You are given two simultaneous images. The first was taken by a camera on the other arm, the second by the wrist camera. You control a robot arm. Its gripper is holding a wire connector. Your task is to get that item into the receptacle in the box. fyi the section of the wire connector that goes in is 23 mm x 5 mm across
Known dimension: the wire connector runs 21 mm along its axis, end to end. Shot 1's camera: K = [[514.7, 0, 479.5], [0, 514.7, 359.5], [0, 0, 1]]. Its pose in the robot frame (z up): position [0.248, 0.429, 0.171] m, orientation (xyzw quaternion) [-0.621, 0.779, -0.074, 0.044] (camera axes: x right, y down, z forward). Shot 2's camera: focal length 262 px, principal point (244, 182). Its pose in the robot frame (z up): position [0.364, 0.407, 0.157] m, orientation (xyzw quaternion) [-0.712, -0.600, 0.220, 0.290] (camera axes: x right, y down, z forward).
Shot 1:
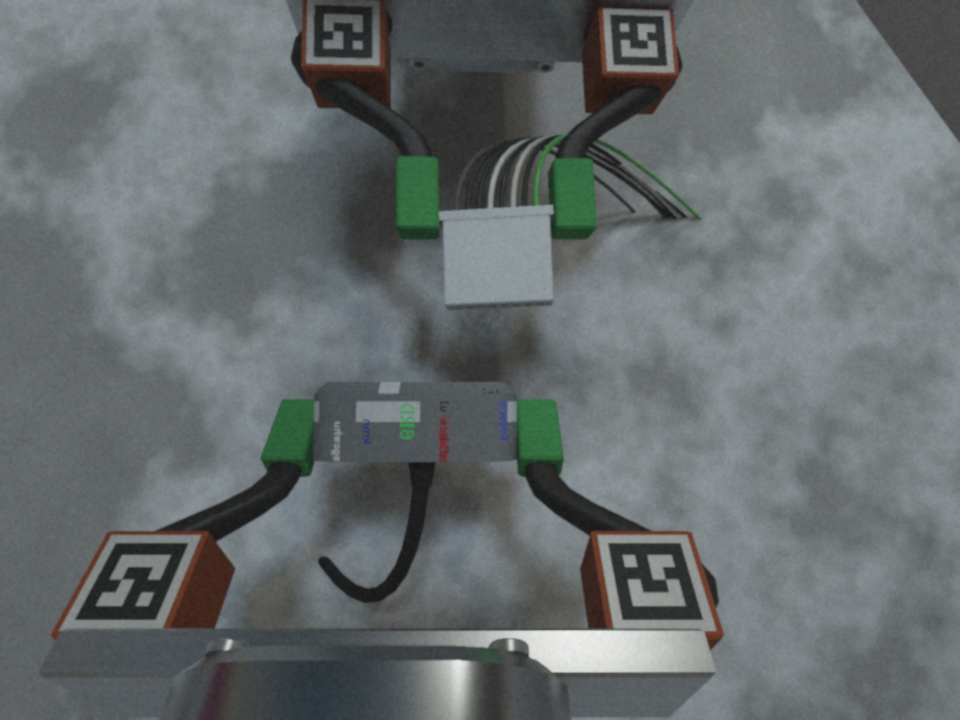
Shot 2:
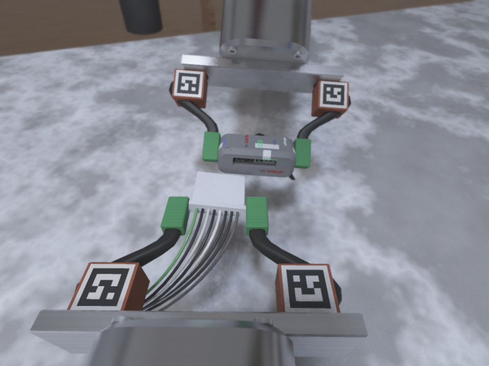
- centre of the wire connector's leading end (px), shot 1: (498, 305)
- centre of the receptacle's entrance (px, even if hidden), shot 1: (422, 382)
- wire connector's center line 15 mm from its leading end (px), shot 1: (496, 238)
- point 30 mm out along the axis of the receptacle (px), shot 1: (424, 247)
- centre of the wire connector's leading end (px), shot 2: (221, 177)
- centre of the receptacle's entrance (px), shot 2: (254, 163)
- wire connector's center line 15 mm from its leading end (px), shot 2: (218, 200)
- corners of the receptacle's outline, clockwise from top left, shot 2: (232, 157), (276, 160), (275, 168), (232, 165)
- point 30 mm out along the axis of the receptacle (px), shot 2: (253, 203)
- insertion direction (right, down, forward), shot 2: [0.04, -0.68, 0.74]
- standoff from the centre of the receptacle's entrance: 16 mm
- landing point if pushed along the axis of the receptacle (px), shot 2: (224, 157)
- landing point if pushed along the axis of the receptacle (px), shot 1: (499, 382)
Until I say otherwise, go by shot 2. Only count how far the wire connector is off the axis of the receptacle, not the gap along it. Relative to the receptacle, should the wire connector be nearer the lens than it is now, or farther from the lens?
Farther
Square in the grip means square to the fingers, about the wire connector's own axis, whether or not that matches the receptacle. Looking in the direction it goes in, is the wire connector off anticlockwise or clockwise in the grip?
clockwise
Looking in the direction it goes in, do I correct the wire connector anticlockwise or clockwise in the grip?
anticlockwise
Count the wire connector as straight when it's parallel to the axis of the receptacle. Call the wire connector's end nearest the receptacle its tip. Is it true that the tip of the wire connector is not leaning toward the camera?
No
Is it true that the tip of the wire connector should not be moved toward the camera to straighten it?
Yes
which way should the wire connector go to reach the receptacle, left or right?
right
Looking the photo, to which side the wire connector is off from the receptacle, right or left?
Left
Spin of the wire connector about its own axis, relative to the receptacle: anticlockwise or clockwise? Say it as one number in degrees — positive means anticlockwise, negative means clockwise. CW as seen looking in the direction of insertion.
-5
